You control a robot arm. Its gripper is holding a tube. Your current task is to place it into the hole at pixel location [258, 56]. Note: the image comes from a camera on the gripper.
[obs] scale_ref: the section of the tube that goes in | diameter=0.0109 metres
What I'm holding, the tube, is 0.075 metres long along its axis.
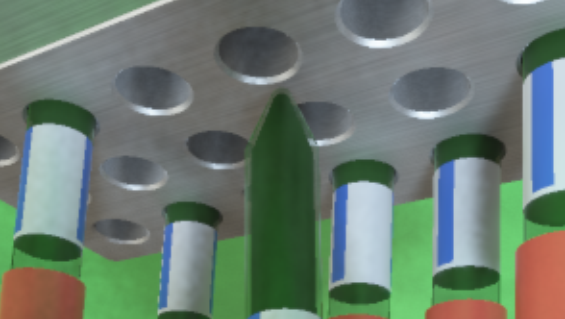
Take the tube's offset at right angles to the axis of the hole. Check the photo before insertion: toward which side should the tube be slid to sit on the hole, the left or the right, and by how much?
The left, 4 mm
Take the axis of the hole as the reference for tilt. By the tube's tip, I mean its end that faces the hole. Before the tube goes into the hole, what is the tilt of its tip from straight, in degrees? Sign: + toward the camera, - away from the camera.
-4°
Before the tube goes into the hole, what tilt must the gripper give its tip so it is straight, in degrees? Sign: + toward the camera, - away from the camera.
+4°
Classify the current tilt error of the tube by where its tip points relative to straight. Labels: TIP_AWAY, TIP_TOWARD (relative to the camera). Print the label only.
TIP_AWAY
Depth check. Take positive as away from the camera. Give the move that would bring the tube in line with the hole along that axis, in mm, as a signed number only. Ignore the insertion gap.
-7
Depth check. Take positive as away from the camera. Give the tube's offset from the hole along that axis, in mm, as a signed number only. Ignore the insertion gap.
+7
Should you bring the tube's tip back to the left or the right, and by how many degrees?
The right, 3°
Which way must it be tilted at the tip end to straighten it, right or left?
right
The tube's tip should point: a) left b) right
b
